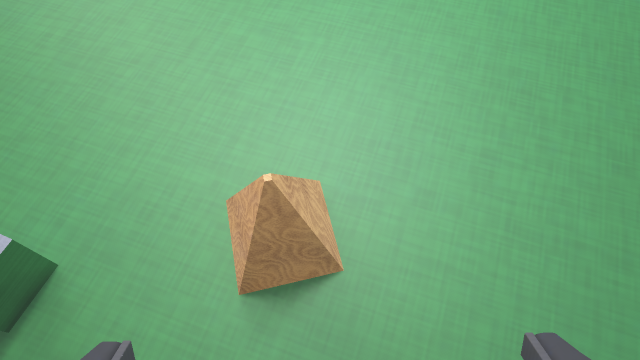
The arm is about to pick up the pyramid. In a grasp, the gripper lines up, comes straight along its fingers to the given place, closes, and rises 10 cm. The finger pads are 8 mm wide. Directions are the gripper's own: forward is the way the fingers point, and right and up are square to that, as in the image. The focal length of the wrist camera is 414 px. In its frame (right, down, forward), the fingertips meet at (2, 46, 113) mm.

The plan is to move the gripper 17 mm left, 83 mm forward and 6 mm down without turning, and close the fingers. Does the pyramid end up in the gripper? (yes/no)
yes
